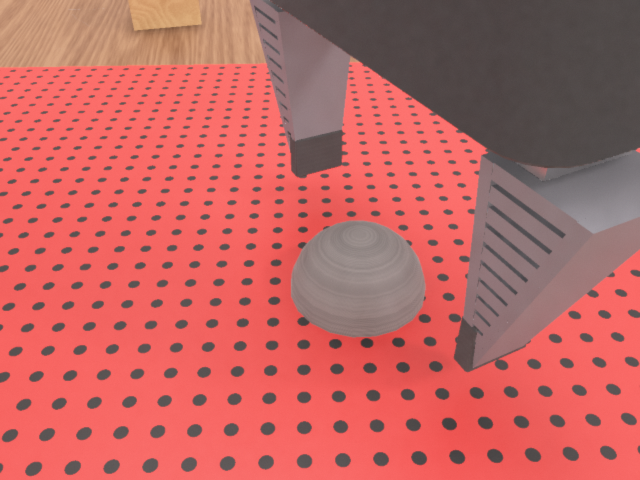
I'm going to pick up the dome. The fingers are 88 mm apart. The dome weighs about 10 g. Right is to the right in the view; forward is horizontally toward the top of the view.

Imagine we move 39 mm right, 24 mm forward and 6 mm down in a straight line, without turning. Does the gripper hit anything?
No
